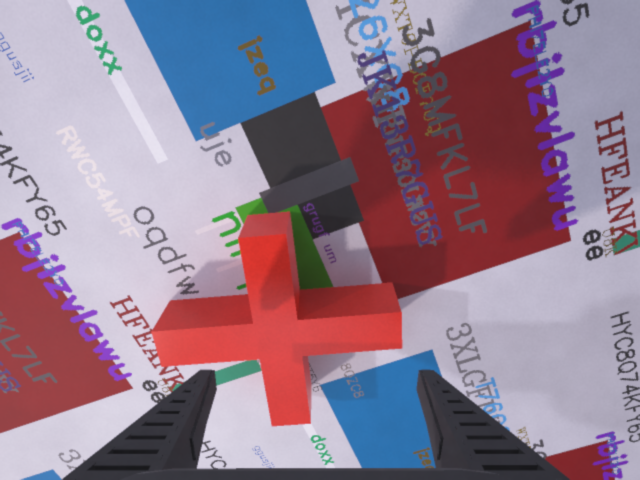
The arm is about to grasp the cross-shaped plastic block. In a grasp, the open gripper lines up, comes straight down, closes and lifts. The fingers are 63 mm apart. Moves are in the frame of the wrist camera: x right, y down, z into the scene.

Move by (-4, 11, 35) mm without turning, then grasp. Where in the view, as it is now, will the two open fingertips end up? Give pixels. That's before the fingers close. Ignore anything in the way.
(227, 380) and (388, 380)

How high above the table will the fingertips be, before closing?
14 mm

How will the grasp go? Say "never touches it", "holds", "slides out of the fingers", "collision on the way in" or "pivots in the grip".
holds

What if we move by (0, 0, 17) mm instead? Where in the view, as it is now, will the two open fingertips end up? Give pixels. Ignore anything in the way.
(227, 364) and (406, 364)

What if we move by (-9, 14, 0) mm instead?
(186, 422) and (387, 422)

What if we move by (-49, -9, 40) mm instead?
(117, 326) and (273, 326)

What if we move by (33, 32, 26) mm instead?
(321, 444) and (490, 444)

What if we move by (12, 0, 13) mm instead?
(261, 367) and (445, 367)

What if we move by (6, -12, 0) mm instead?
(236, 340) and (437, 340)
